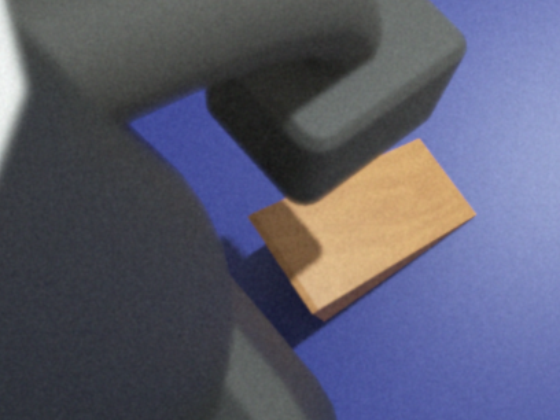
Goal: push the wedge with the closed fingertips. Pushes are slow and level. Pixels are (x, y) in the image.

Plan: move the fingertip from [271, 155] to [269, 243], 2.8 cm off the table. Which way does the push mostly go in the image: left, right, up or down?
down

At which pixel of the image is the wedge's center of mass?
[350, 235]

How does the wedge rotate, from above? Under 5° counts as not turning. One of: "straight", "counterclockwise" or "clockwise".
counterclockwise
